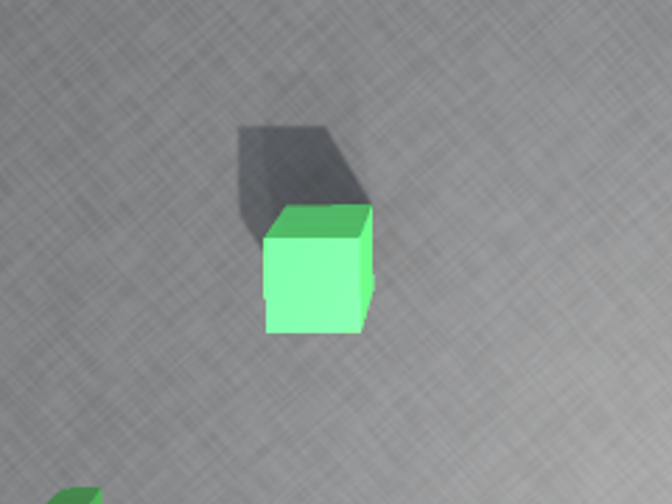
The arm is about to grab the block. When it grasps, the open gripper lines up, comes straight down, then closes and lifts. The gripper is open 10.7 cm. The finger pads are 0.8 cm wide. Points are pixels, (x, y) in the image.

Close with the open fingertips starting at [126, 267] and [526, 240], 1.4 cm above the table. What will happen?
It's held firmly, and lifts cleanly.
